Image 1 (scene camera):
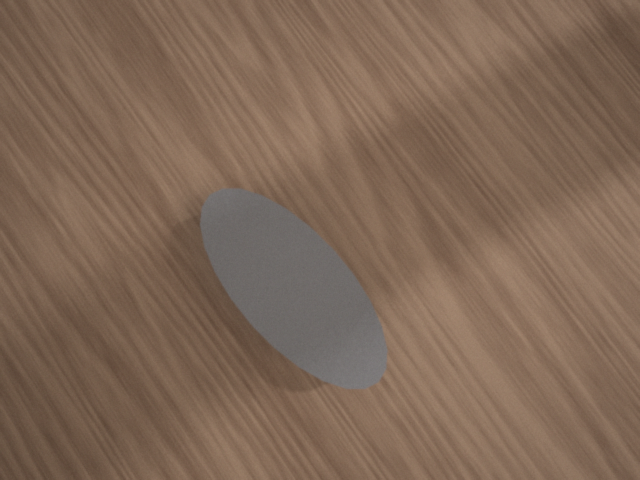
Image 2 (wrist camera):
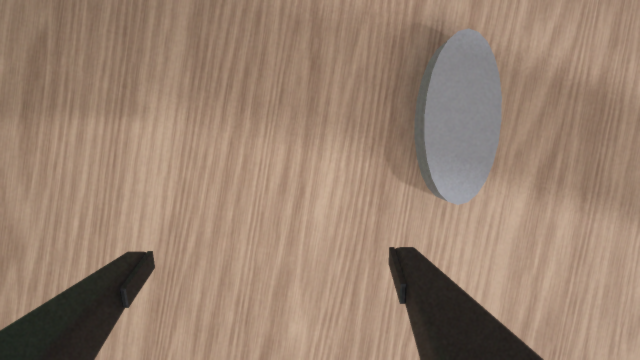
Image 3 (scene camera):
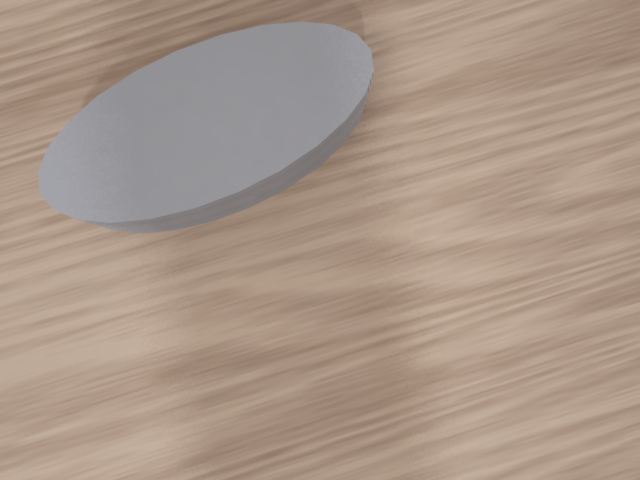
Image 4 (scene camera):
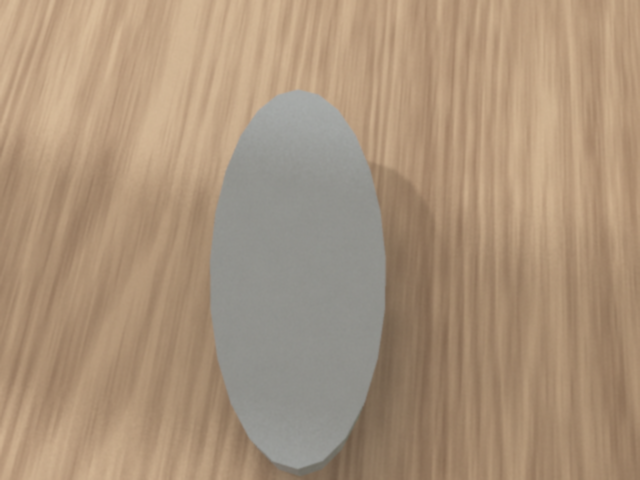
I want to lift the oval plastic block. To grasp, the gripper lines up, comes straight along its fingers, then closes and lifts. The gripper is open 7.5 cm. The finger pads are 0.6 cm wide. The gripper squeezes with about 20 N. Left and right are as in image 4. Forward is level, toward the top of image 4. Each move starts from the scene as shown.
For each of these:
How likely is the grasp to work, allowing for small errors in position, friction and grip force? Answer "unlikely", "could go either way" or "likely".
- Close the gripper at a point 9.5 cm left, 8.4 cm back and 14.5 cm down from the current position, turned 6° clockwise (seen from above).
likely
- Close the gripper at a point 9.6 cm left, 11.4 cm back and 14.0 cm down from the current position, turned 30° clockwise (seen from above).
unlikely
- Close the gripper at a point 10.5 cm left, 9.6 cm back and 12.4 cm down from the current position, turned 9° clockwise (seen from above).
unlikely
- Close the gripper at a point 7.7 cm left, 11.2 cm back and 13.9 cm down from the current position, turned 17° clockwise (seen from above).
unlikely
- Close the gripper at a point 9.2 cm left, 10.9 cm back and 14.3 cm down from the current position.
could go either way
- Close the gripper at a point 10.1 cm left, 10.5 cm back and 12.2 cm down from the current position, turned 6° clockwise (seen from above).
unlikely
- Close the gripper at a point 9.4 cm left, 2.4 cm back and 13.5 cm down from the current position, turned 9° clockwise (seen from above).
likely
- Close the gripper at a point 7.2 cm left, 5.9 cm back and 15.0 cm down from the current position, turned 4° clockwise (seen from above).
unlikely
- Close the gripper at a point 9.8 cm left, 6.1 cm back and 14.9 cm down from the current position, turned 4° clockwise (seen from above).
likely
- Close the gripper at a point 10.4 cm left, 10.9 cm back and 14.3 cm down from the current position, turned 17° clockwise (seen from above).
unlikely
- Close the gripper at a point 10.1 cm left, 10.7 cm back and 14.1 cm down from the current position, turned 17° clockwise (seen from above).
unlikely
